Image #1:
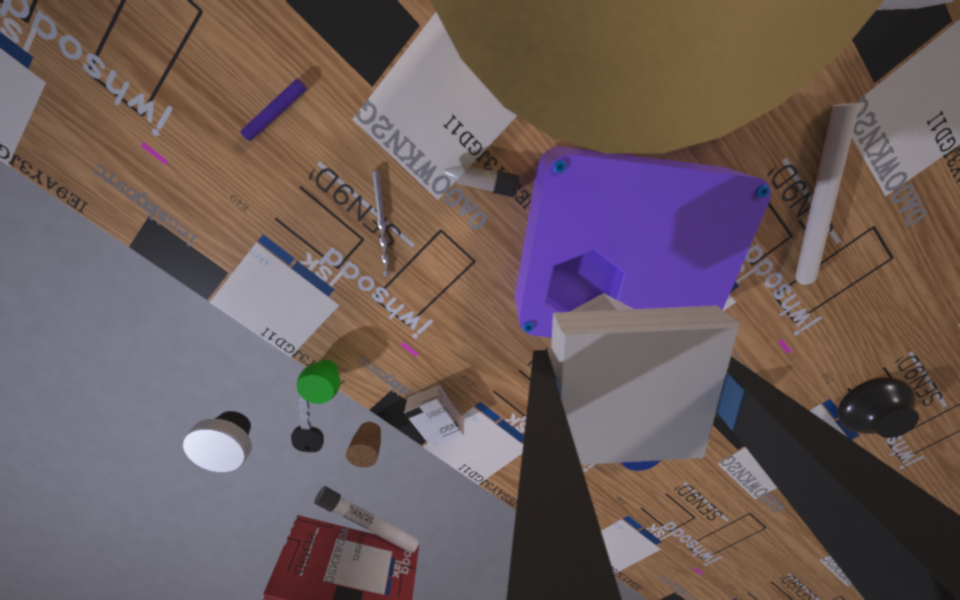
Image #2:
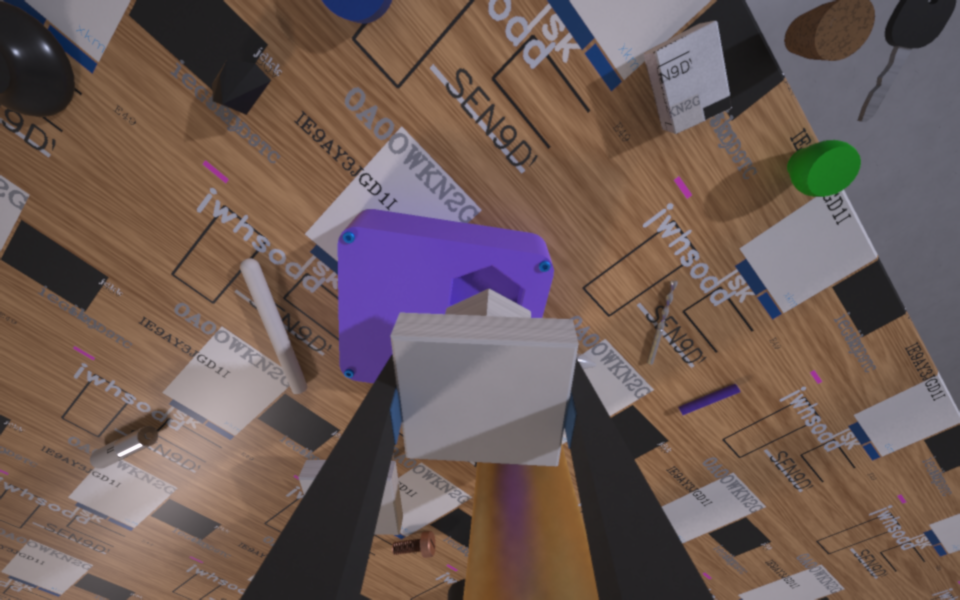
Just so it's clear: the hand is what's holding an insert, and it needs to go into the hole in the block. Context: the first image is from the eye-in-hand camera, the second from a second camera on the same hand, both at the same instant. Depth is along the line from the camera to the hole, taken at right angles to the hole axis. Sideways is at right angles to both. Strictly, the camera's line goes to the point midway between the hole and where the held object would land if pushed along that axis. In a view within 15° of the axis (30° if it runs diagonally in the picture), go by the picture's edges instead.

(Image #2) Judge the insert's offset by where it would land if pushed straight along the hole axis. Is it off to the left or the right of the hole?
right
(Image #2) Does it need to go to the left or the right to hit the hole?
left
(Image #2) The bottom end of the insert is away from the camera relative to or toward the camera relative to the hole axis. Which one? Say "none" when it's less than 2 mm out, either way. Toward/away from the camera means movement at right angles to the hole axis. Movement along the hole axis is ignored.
Toward
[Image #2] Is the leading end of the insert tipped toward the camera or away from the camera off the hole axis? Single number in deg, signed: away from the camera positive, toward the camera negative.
-2
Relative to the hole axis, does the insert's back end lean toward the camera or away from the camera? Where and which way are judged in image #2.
Away
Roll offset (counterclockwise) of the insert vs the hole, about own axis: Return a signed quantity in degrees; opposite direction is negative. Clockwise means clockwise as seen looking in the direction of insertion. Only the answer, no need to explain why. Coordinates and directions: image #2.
8
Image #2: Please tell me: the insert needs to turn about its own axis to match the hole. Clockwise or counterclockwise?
Clockwise
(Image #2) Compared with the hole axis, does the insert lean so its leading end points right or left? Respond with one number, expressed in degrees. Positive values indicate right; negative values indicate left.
2
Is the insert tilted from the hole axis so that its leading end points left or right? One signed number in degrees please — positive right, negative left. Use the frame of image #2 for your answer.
2
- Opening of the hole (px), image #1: (585, 288)
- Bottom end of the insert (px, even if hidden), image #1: (598, 333)
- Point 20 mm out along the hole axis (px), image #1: (595, 307)
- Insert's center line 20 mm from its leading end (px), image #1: (613, 358)
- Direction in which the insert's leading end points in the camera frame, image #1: [-0.05, -0.42, 0.91]
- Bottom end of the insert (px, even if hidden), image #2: (487, 327)
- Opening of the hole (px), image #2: (485, 302)
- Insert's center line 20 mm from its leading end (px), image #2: (485, 357)
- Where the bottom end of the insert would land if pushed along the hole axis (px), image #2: (487, 291)
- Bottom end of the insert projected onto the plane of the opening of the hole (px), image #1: (581, 300)
